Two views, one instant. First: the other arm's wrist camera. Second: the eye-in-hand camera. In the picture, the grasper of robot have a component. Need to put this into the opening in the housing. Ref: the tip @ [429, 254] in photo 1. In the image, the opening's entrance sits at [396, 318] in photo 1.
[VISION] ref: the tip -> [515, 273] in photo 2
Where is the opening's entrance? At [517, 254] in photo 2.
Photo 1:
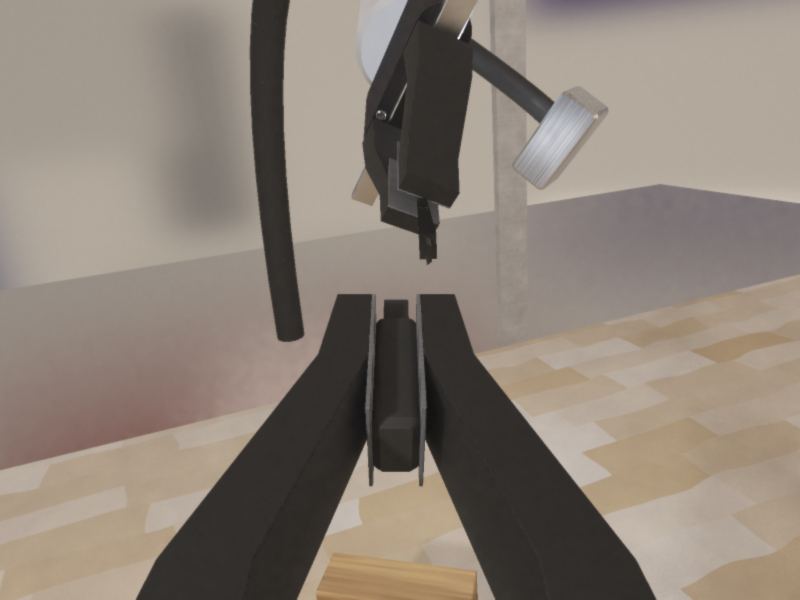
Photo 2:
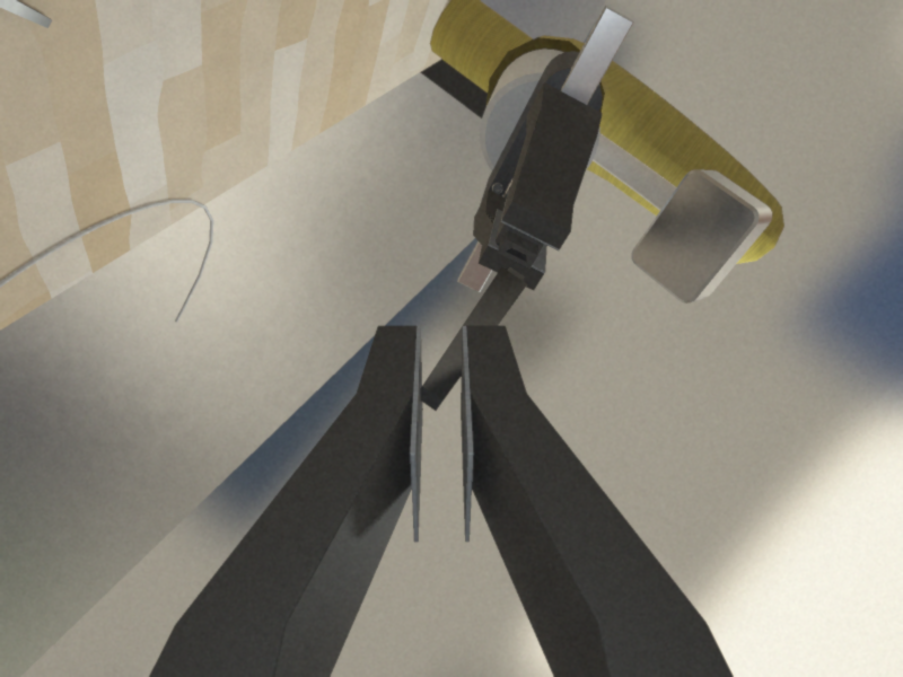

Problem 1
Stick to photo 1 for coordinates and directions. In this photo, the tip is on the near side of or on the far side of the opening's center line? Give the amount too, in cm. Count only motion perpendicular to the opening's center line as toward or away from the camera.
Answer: 0.4 cm to the far side
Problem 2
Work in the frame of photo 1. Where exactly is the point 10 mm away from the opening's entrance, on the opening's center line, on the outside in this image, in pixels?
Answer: [396, 293]
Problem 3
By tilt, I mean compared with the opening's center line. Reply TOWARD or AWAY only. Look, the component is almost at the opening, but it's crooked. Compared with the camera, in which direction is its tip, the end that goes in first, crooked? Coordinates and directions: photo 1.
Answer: TOWARD
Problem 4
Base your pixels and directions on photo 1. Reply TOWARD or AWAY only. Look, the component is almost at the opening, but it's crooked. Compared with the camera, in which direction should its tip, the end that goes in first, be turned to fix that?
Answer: AWAY
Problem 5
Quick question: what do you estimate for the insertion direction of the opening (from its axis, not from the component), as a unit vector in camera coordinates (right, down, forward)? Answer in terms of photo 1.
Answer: [0.00, 0.59, -0.81]
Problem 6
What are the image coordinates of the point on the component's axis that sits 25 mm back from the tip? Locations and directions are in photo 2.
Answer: [489, 311]
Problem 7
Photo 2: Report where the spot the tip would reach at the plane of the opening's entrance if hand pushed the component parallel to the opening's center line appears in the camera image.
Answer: [522, 225]
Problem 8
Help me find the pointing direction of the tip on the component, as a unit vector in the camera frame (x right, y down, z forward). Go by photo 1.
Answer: [0.00, 0.42, -0.91]
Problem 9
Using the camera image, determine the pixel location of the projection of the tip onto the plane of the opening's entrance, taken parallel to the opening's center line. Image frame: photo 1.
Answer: [435, 328]
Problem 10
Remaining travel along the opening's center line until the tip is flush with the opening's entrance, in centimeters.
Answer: 3.3 cm
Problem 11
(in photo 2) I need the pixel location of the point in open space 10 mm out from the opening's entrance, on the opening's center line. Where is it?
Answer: [515, 268]
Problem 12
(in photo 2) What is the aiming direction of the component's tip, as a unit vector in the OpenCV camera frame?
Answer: [0.33, -0.43, 0.84]
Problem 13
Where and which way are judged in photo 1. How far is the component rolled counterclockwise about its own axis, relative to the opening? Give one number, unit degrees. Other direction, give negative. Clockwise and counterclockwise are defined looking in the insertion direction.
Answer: -3
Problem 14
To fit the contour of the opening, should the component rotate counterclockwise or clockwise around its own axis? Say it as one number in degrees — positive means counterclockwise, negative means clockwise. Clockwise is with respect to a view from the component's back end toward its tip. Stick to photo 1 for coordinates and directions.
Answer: +3
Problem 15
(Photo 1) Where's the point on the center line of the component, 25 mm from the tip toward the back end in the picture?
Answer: [425, 227]
